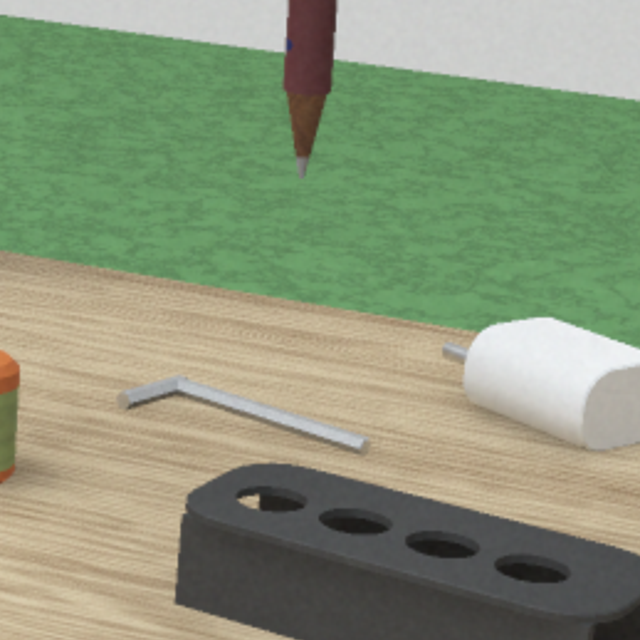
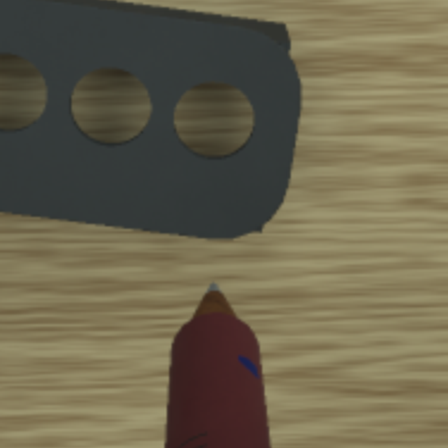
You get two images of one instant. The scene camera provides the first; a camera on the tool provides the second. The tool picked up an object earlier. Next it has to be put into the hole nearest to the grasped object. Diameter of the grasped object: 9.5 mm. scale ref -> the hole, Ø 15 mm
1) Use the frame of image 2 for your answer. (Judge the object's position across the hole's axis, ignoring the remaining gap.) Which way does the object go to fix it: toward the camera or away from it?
Toward the camera, 1.9 mm.

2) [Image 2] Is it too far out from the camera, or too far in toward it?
Too far out from the camera, 1.9 mm.

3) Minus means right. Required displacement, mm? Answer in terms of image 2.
0.8 mm
